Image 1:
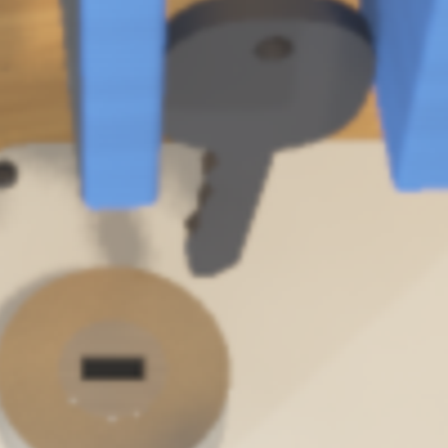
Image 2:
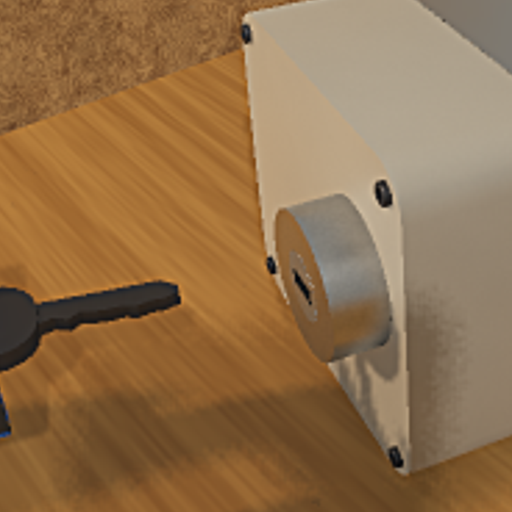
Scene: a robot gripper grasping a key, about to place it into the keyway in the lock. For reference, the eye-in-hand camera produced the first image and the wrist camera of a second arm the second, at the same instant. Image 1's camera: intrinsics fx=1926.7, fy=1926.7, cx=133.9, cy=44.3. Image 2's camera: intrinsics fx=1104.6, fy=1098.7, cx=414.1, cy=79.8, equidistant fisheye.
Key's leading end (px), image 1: (201, 267)
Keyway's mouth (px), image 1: (112, 368)
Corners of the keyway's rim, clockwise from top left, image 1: (79, 356), (145, 355), (146, 380), (79, 381)
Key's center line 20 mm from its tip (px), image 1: (230, 172)
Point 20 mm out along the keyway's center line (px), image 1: (113, 286)
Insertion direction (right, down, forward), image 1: [-0.01, 0.61, 0.79]
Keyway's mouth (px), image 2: (302, 286)
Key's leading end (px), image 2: (179, 293)
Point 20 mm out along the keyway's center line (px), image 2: (197, 316)
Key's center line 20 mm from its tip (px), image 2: (73, 314)
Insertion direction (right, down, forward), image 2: [0.90, -0.22, 0.38]
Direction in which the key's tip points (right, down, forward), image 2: [0.94, -0.17, 0.28]
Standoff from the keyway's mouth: 20.8 mm
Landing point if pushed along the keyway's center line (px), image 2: (283, 264)
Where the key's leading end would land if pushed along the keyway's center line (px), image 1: (194, 353)

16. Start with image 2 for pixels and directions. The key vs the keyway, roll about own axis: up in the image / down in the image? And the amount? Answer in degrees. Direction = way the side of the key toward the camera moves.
3° up

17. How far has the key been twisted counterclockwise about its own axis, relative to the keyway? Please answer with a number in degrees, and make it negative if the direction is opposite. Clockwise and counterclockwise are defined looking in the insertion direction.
3

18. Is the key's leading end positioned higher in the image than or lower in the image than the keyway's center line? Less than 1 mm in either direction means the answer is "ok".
Higher

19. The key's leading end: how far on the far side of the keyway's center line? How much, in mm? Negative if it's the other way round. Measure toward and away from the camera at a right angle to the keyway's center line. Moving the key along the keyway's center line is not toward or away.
9.3

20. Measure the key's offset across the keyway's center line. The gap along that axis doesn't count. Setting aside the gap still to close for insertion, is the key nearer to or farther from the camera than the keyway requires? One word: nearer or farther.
farther

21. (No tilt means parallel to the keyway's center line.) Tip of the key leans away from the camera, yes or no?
No

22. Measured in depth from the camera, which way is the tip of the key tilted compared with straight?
Toward the camera

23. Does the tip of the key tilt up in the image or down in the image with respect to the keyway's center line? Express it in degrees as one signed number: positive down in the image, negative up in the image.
4

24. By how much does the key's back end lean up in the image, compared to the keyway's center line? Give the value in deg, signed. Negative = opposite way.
4

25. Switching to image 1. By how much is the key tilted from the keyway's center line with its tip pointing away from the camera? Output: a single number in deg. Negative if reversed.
0
